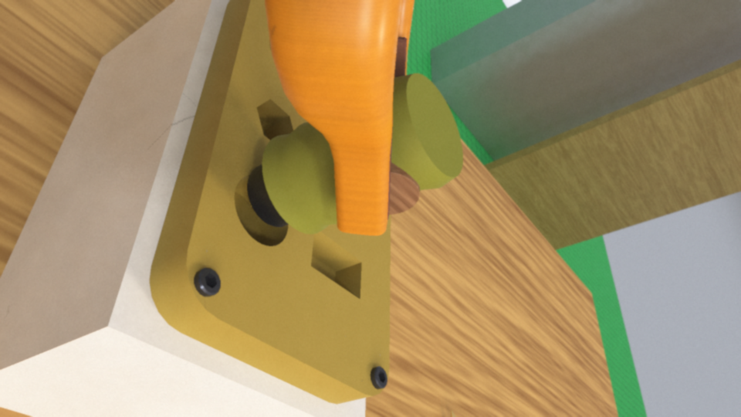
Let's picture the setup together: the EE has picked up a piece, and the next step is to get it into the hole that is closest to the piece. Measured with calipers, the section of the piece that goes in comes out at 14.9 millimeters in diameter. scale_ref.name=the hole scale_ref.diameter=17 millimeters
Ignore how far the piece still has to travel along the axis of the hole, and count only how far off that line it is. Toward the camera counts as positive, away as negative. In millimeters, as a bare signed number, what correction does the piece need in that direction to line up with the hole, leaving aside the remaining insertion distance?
3
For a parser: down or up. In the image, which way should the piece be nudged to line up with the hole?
down
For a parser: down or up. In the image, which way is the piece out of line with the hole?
up
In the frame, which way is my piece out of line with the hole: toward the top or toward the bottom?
top
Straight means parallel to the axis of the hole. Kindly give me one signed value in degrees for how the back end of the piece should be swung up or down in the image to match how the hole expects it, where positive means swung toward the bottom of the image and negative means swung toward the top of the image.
-2°
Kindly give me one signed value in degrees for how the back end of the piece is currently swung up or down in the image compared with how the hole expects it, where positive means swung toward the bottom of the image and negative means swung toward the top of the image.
+2°
